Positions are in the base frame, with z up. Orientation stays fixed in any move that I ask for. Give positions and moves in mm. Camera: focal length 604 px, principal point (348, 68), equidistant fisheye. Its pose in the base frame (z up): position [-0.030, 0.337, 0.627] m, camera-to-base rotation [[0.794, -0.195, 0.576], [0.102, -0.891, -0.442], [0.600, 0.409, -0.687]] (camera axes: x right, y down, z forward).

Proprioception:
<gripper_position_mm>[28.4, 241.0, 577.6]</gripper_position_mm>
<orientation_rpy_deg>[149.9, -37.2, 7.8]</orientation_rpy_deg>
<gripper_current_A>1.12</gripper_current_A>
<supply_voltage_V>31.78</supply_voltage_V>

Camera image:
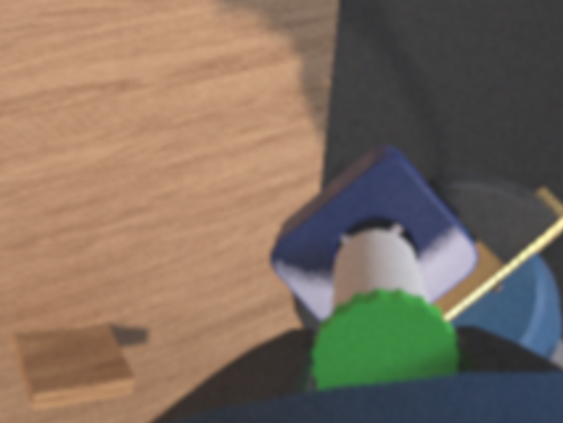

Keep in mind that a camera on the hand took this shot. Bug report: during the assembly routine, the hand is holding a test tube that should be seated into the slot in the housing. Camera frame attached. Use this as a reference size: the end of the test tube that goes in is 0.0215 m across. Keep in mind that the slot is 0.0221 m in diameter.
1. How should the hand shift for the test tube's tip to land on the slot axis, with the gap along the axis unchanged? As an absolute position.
[28.4, 241.2, 577.5]
